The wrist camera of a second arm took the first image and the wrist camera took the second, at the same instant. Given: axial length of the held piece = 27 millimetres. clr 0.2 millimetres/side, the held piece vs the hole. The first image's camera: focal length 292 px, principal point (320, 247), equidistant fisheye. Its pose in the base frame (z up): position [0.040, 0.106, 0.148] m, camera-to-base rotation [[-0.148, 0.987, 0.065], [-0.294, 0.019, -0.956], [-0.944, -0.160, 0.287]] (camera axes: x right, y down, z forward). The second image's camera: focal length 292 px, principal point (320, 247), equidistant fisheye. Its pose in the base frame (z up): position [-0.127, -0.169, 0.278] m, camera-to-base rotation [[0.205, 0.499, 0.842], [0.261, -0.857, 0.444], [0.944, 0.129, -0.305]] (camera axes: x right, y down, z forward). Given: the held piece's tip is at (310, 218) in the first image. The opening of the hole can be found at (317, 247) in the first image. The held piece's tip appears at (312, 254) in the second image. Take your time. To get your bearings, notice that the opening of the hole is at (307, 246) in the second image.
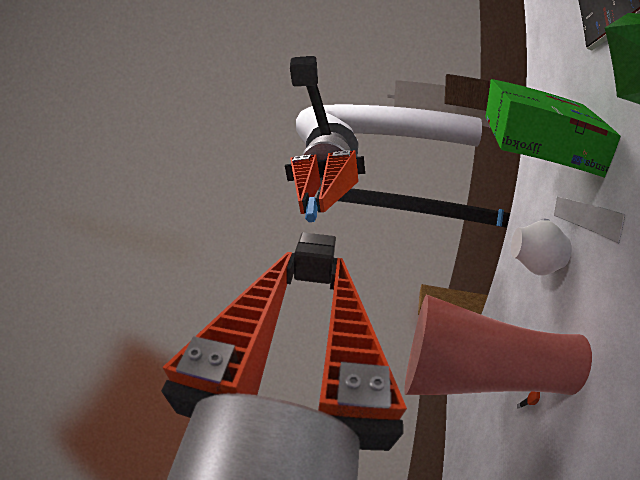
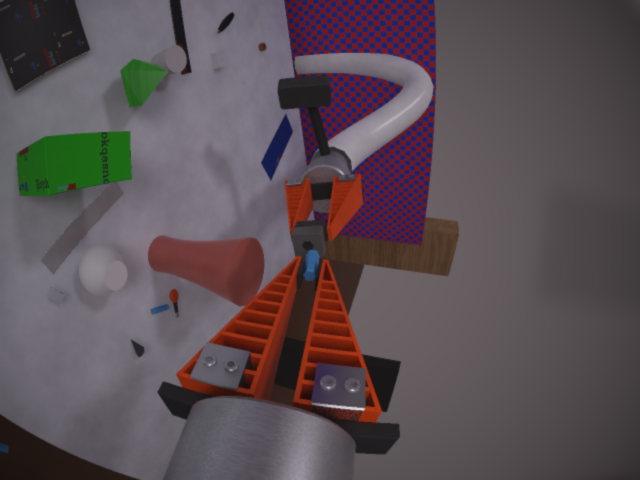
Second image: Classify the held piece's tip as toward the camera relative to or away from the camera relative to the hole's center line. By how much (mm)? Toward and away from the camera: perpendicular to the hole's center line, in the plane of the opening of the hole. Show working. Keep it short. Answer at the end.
The second image: tip at (312, 254), hole at (307, 246)
The first image: tip at (310, 218), hole at (317, 247)
Let g be the gap along the axis, d the offset away from the second image's camera, and s the offset to the right in the second image
s ≈ 4.9 mm
In the second image it looks 4.3 mm out along the axis: 0.53 g + 0.84 d - 0.02 s = 4.3
In the first image it looks 19.4 mm out along the axis: 0.54 g - 0.74 d - 0.4 s = 19.4
Solving: g = 25.1 mm, d = -10.6 mm
Answer: 10.6 mm toward
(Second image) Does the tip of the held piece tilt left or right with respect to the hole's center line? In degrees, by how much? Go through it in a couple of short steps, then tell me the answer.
Tip at (312, 254)
20 mm back along its center line: (310, 270)
If it were straight, that would be at (308, 272)
The difference has a component of 1.7 px right
At about 1.69 px/mm, that's 1.7 / 1.69 = 1.0 mm
Its back end leans asin(1.0 / 20) = 3° that way, so its tip points left
Answer: 3° left
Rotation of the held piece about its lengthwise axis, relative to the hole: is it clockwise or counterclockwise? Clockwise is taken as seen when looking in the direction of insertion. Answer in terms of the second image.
Clockwise
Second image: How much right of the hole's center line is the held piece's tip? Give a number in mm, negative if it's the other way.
+4.9
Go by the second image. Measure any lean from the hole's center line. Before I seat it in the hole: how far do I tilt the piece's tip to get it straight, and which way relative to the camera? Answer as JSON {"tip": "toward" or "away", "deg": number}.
{"tip": "toward", "deg": 6}
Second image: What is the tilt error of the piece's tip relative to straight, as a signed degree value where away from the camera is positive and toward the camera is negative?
+6°
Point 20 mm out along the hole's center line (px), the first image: (321, 232)
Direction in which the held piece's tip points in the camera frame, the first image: [-0.03, 0.60, -0.80]
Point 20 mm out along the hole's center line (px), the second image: (303, 261)
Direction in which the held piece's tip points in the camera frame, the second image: [0.04, -0.44, 0.90]
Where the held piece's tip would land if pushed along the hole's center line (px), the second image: (317, 236)
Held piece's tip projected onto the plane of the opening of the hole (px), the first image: (305, 235)
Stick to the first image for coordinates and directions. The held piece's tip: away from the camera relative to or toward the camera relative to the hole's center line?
Toward
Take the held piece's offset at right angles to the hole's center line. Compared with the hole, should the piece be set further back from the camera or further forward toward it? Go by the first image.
Further back
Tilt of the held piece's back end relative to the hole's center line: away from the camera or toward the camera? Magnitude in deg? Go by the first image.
4° toward
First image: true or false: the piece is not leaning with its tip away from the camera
false
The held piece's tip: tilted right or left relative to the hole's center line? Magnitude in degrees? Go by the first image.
6° right
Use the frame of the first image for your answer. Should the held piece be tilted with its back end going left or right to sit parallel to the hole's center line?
Right
